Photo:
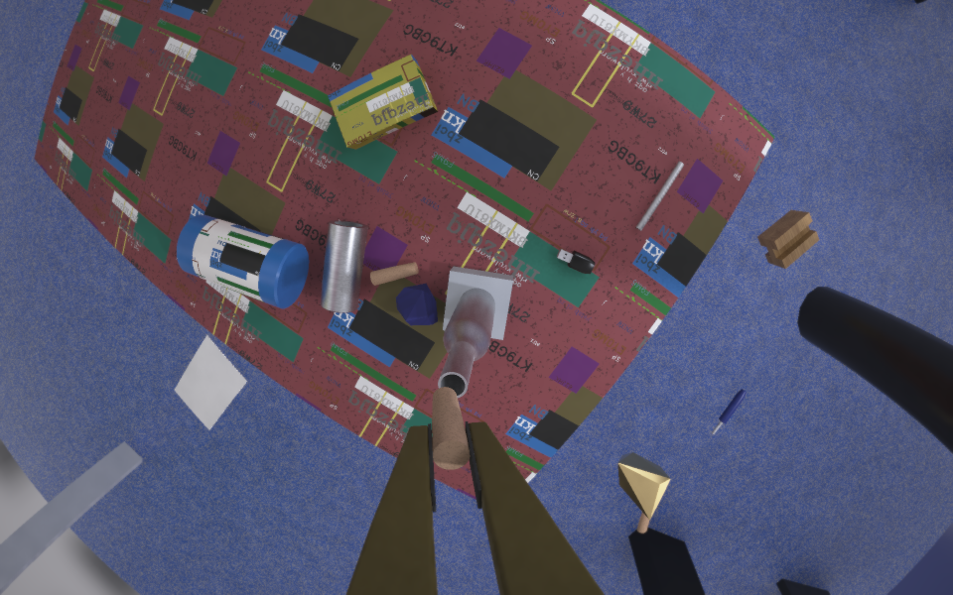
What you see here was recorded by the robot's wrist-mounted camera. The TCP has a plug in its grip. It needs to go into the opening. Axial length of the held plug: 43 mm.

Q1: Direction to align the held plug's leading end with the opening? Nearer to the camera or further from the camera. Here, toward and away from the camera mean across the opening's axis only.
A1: Further
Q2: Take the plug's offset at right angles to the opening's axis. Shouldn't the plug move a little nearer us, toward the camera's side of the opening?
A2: No
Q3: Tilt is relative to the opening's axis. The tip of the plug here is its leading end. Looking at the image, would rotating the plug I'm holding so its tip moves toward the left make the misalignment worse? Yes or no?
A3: Yes
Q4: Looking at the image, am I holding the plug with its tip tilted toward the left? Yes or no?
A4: Yes
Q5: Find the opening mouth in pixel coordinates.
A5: (452, 385)
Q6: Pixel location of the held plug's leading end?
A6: (444, 397)
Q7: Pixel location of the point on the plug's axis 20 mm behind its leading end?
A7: (447, 421)
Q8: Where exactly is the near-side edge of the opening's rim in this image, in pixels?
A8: (456, 374)
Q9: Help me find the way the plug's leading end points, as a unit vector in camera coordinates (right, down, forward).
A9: [-0.12, -0.26, 0.96]
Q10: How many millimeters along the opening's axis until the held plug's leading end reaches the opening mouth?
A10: 30.6 mm
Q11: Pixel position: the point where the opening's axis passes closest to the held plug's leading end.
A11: (443, 416)
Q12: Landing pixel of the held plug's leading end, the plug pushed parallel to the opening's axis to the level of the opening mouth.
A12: (454, 368)
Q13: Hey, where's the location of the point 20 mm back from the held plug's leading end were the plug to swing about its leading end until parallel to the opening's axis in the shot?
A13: (436, 421)
